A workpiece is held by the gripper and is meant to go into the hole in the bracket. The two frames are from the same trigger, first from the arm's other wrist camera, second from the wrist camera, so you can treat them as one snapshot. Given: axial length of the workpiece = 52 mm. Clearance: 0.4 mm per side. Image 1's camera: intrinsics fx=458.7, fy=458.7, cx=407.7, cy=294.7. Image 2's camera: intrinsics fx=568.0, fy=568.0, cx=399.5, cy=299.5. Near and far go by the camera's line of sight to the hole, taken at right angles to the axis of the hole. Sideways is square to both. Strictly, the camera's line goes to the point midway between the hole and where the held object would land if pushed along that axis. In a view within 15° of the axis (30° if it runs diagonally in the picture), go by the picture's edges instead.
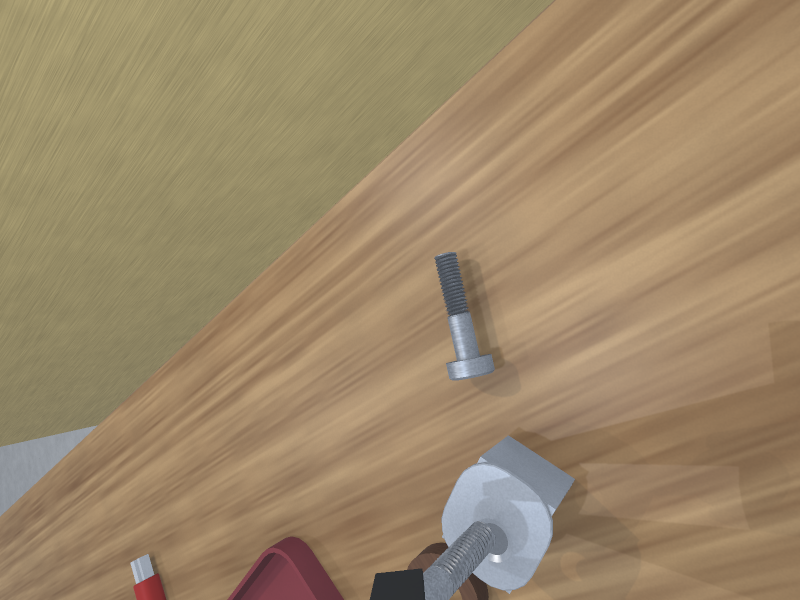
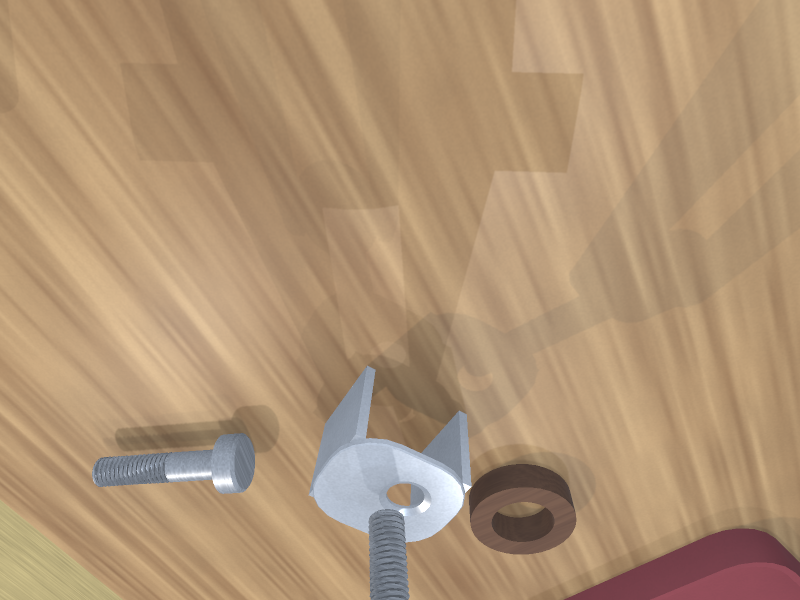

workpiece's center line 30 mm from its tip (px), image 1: (432, 589)
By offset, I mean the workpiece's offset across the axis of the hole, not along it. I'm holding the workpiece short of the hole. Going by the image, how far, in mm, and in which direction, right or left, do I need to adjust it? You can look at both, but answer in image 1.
3.1 mm, right
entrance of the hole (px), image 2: (405, 499)
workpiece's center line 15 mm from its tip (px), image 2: (388, 573)
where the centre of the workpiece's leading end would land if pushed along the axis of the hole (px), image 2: (388, 498)
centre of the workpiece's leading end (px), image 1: (483, 534)
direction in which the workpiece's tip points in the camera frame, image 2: [-0.06, -0.63, 0.78]
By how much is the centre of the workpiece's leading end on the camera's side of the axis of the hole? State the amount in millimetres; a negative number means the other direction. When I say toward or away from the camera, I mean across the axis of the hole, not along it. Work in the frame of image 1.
3.7
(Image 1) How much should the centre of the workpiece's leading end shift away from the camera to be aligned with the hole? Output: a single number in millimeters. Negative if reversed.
3.7
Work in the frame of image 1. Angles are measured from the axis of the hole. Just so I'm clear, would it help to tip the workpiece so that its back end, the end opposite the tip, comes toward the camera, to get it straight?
Yes
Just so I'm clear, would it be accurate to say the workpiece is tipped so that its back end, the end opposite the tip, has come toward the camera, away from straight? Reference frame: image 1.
No
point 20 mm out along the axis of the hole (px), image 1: (468, 569)
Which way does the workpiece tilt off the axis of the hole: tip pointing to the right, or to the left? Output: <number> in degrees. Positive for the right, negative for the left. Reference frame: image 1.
1
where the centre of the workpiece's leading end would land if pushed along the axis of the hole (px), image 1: (491, 526)
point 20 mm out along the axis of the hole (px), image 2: (401, 564)
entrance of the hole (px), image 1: (492, 540)
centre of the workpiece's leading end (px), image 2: (386, 518)
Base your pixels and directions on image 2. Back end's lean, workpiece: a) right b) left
a
